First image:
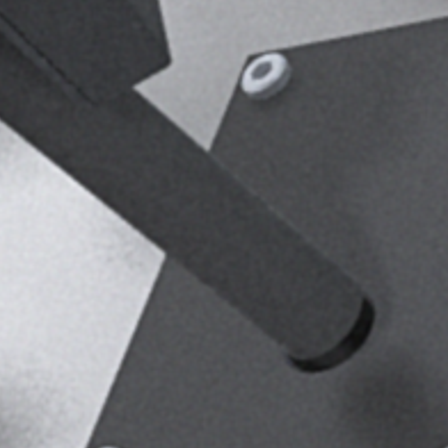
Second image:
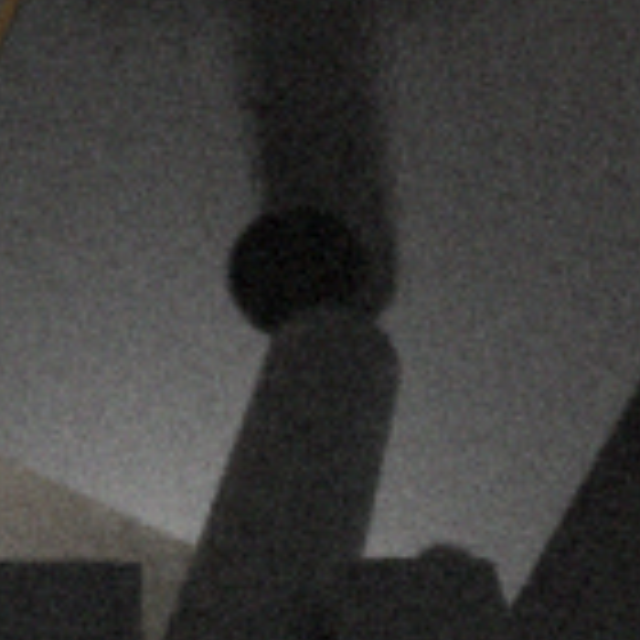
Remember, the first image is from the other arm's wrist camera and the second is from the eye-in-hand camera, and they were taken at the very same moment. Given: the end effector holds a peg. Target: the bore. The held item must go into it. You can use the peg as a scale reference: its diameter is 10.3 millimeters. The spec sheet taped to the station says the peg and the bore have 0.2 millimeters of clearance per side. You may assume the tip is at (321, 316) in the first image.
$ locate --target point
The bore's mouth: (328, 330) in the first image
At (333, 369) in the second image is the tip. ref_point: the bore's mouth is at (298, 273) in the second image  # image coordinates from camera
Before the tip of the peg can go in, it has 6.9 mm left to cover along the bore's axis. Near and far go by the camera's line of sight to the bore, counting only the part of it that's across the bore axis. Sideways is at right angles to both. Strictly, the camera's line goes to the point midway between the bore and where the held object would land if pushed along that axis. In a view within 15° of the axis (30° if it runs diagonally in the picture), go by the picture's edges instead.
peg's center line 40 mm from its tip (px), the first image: (53, 92)
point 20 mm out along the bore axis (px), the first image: (232, 217)
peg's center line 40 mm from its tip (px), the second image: (259, 627)
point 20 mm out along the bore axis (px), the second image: (305, 375)
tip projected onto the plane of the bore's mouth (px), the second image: (329, 334)
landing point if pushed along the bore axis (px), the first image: (353, 354)
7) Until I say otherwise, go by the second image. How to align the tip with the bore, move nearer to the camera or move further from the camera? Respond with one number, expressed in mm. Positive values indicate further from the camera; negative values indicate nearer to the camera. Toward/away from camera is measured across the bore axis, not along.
-5.3
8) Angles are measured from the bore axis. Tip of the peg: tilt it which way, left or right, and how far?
8° to the left
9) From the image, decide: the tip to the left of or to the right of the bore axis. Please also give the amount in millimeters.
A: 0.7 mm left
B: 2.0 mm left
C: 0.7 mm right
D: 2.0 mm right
D
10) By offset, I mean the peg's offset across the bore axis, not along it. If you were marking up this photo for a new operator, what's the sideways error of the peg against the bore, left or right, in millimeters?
Right, 2.0 mm
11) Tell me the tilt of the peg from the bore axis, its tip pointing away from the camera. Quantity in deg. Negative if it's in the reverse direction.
1
